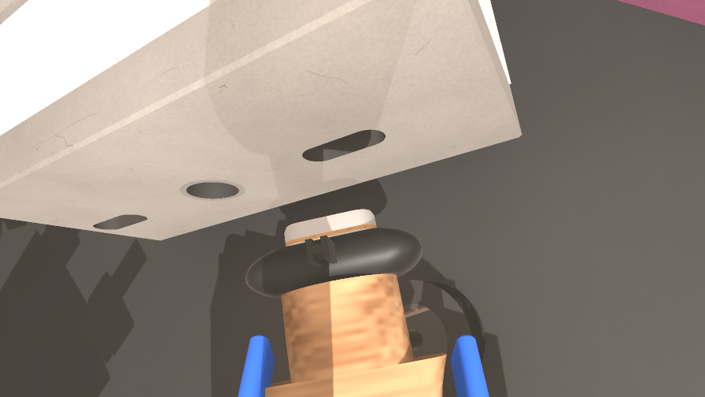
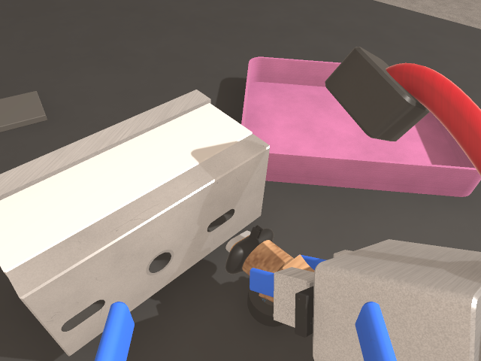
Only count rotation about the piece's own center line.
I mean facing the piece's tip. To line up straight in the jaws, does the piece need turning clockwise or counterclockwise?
Counterclockwise

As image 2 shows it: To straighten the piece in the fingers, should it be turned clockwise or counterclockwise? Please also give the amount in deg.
Clockwise, 9 degrees
